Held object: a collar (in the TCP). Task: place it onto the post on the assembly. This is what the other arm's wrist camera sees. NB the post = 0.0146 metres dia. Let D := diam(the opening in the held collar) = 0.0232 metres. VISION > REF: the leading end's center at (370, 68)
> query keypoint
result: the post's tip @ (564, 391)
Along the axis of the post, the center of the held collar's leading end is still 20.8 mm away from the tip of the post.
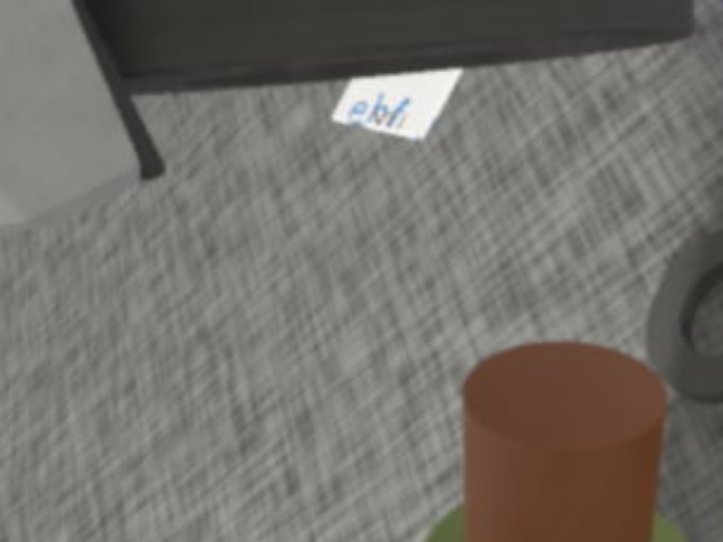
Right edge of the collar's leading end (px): (690, 38)
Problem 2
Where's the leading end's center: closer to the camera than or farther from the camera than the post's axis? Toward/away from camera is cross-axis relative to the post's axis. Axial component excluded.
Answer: Farther
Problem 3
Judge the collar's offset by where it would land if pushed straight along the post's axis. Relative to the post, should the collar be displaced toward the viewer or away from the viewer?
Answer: Toward the viewer
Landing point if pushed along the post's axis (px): (387, 359)
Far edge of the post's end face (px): (559, 340)
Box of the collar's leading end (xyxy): [31, 34, 695, 99]
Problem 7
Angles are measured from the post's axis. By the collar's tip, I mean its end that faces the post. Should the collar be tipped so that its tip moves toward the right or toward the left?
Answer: Its tip should move toward the left.
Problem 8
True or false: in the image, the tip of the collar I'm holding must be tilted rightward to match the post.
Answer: False
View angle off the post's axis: 59°
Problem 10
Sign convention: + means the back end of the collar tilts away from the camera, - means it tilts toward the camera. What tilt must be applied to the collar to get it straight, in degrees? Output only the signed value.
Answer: -19
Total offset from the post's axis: 13.6 mm
